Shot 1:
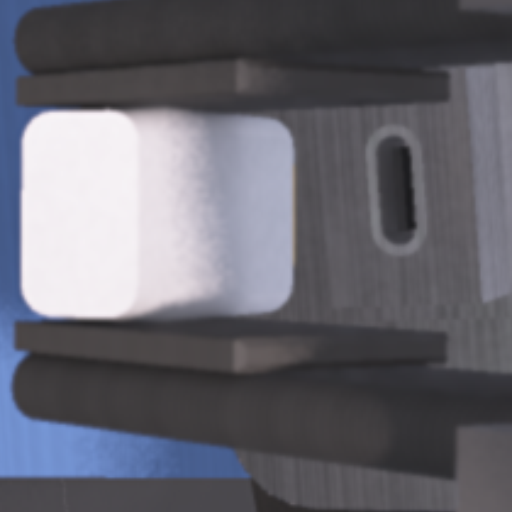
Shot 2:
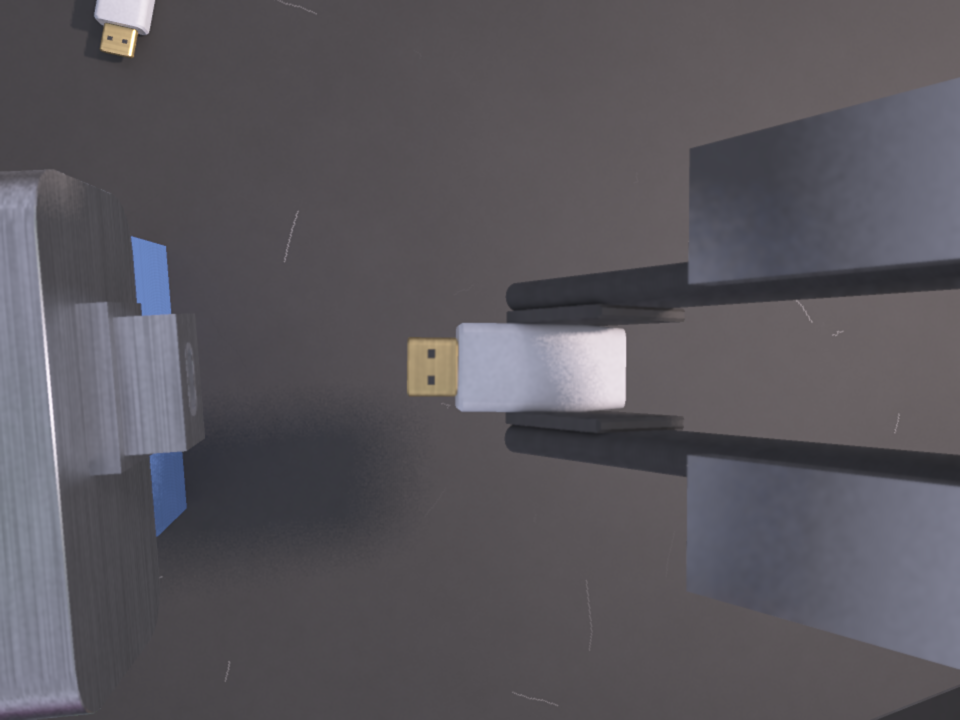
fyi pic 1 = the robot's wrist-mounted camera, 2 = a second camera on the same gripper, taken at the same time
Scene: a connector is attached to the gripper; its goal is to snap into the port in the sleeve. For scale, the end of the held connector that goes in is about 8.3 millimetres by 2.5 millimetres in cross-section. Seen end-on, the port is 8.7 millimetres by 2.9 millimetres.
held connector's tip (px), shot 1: [278, 215]
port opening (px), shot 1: [396, 190]
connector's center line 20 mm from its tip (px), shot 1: [155, 214]
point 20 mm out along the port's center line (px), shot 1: [306, 208]
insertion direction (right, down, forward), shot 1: [0.49, -0.06, 0.87]
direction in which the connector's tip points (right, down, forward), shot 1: [0.49, 0.01, 0.87]
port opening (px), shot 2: [191, 379]
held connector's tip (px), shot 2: [407, 366]
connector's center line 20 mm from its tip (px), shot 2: [548, 367]
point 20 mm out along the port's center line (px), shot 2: [336, 369]
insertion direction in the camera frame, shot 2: [-0.99, 0.07, -0.09]
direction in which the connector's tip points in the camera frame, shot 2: [-1.00, -0.01, -0.09]
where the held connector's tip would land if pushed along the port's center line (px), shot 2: [188, 381]
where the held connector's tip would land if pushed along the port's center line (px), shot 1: [418, 187]
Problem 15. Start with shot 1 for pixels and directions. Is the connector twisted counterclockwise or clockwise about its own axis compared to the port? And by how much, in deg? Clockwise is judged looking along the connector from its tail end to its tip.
3 degrees clockwise
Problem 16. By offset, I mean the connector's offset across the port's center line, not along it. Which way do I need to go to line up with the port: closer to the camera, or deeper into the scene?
Deeper into the scene.
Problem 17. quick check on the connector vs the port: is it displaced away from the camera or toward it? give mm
toward the camera, 1.8 mm
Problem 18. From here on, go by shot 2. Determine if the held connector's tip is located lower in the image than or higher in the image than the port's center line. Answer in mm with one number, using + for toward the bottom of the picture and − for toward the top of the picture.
0.2
